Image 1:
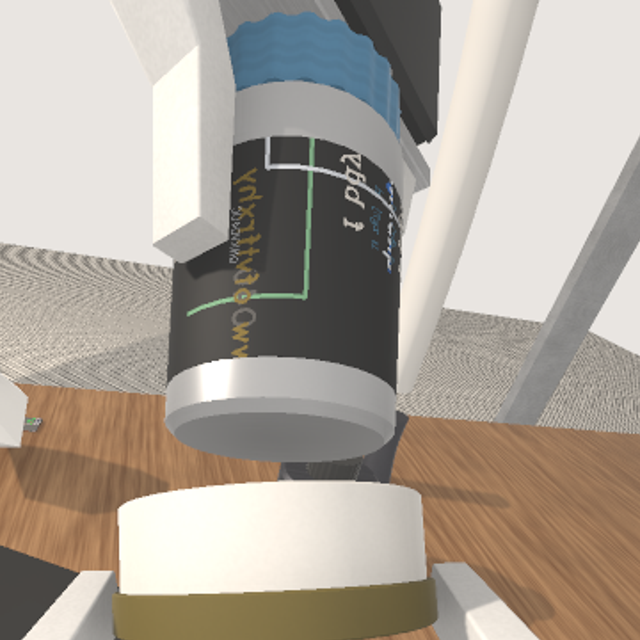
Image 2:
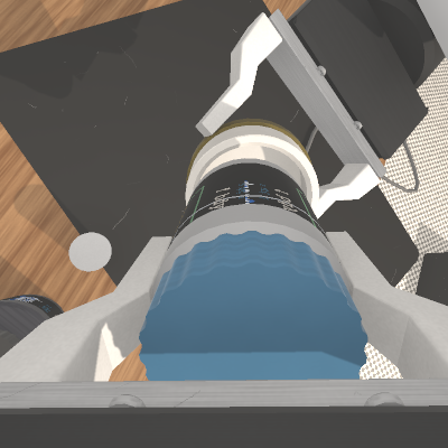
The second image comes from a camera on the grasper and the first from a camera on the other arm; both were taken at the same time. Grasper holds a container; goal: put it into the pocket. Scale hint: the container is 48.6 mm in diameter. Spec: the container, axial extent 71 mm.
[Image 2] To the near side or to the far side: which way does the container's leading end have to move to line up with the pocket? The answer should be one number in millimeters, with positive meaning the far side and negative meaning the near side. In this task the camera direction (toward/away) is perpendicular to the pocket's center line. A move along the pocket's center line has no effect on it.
1.4
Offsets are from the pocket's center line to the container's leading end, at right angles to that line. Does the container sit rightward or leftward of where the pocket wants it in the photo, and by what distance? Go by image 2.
Leftward, 2.8 mm
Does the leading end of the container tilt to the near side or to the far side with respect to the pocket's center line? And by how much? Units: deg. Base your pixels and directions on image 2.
5 deg to the far side
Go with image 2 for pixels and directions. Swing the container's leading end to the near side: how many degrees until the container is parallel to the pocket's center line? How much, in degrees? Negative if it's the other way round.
5
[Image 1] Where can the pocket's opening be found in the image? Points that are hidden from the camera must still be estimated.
(269, 507)
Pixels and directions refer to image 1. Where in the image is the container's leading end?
(278, 442)
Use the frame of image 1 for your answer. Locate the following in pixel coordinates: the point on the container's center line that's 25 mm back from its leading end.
(283, 329)
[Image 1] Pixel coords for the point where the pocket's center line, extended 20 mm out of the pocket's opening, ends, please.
(264, 414)
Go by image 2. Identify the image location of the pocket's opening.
(252, 201)
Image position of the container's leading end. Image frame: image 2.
(247, 214)
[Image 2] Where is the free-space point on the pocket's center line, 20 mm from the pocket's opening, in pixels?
(255, 223)
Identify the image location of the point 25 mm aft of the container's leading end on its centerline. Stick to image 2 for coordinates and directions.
(248, 244)
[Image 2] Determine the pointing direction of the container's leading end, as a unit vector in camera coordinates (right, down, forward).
[0.02, -0.41, 0.91]
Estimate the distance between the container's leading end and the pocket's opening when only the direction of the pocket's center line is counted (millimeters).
14.1
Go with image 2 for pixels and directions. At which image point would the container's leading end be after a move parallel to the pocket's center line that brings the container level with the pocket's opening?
(245, 199)
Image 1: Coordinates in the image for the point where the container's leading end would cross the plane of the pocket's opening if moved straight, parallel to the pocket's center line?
(281, 507)
